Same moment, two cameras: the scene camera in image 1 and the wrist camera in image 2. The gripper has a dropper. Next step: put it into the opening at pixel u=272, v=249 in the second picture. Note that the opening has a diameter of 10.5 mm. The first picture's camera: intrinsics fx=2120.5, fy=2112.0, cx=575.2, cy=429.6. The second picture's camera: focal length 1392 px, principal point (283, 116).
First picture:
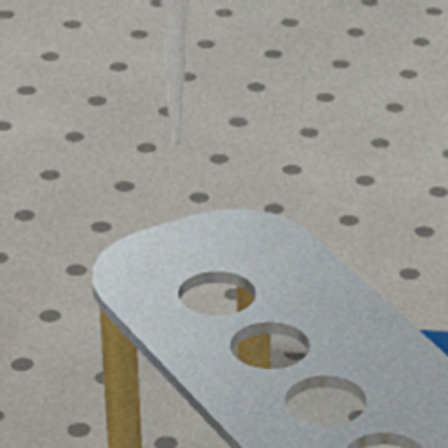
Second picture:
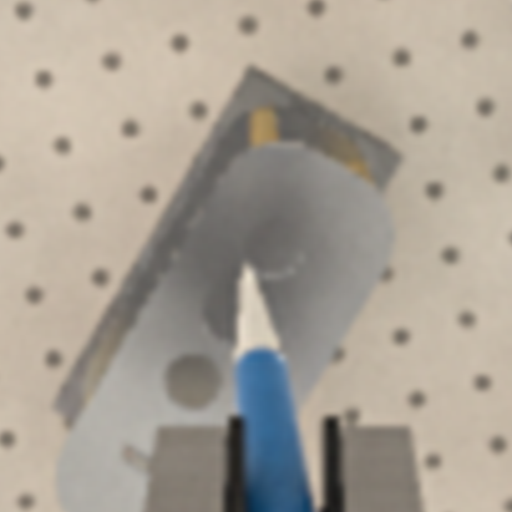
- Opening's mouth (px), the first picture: (217, 293)
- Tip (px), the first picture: (175, 142)
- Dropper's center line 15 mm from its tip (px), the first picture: (175, 36)
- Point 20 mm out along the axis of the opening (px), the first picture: (215, 168)
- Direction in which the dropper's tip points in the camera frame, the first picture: [-0.11, 0.79, 0.60]
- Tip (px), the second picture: (246, 269)
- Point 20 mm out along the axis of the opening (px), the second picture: (275, 279)
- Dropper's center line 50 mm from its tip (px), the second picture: (262, 380)
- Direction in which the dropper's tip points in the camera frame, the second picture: [-0.06, -0.16, 0.99]
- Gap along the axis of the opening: 25 mm
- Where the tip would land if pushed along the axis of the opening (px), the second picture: (246, 231)
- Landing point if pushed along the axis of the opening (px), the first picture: (180, 303)
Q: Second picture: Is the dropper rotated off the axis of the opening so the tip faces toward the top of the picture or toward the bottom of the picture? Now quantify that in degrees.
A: 0°
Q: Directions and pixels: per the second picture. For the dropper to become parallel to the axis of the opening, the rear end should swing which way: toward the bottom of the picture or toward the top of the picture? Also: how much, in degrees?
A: 0°
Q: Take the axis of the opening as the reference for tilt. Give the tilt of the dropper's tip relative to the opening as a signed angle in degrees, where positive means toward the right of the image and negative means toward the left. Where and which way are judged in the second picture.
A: -2°
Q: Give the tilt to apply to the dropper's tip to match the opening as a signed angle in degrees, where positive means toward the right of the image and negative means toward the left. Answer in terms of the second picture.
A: +2°
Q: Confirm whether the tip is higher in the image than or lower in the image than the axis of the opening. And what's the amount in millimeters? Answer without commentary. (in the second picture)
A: Higher, 3 mm
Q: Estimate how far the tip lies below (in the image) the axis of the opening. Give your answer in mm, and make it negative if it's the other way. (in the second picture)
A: -3
